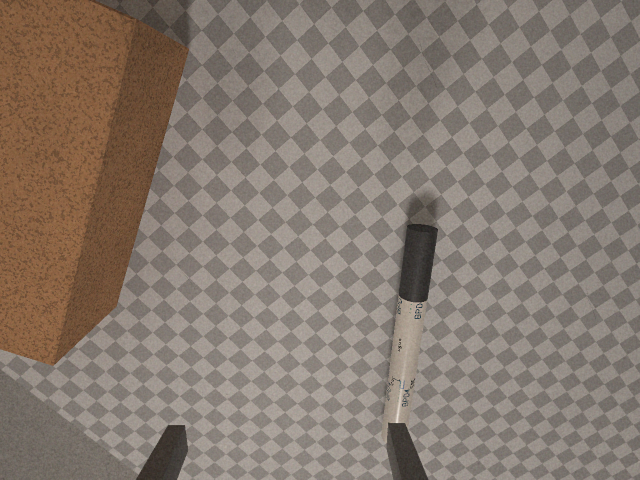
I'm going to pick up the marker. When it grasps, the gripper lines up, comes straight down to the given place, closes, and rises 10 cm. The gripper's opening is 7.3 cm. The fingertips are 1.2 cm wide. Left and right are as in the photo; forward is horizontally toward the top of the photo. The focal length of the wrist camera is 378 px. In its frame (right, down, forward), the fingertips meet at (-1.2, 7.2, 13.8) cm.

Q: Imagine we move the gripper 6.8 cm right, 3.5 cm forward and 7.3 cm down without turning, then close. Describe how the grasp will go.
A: The fingers miss it, and close on air.
